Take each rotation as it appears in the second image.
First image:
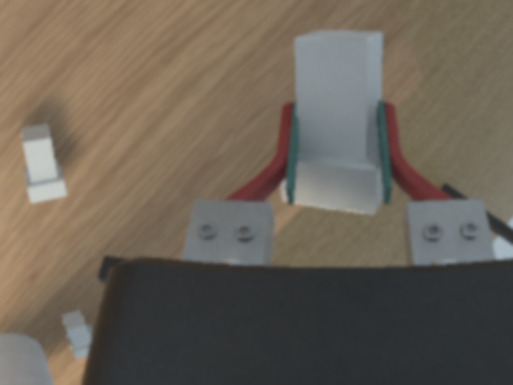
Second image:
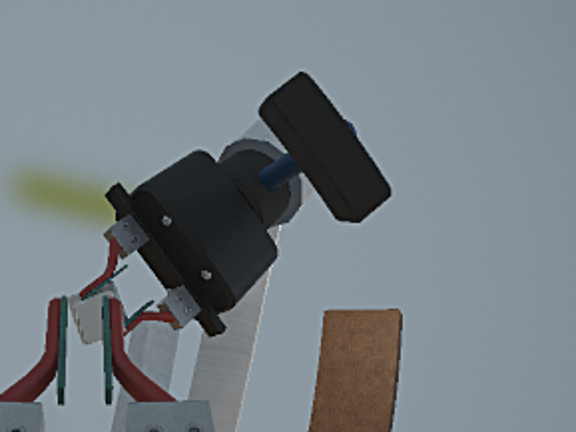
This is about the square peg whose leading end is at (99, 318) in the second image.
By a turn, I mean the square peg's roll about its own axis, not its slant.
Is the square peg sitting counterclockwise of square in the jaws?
no
